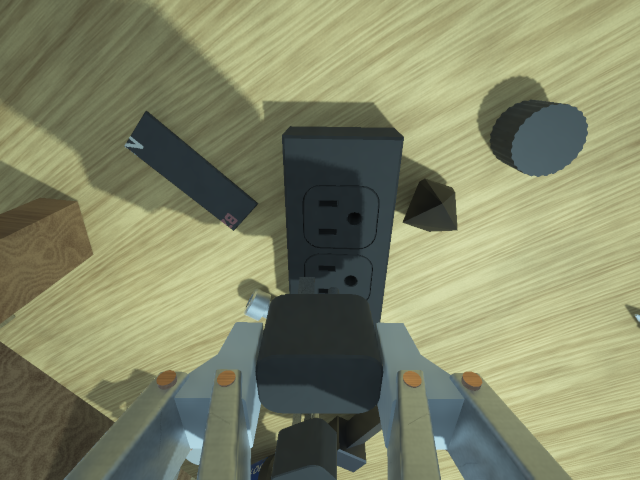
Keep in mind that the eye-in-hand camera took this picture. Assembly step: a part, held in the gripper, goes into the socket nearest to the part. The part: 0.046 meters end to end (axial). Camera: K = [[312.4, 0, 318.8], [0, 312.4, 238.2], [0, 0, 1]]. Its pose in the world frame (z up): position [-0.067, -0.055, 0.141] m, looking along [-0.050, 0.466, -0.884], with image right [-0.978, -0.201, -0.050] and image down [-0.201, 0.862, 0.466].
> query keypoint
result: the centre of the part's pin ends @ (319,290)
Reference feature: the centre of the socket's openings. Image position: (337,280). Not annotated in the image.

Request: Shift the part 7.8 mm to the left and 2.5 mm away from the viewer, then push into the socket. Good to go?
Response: Not yet. That move goes the wrong way. Swing the part's rear end 3° to the left, pivoting on its leading end. Move the part 7.8 mm to the right and 2.5 mm away from the viewer. Then push it straight in.

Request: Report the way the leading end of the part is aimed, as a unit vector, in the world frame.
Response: [0.04, 0.02, -1.00]

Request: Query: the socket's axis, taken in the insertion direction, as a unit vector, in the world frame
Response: [0.00, 0.00, -1.00]

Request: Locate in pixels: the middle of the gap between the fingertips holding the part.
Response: (319,346)

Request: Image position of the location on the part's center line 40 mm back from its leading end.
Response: (319,369)

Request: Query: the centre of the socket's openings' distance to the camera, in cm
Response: 14.4 cm

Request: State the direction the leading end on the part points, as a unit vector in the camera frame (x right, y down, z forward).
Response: [0.00, -0.46, 0.89]

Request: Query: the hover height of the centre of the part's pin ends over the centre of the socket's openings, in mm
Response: 11.1 mm

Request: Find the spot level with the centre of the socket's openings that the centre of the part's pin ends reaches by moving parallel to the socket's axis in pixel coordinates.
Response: (320,275)

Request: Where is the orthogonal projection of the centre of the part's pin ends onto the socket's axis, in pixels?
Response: (337,296)
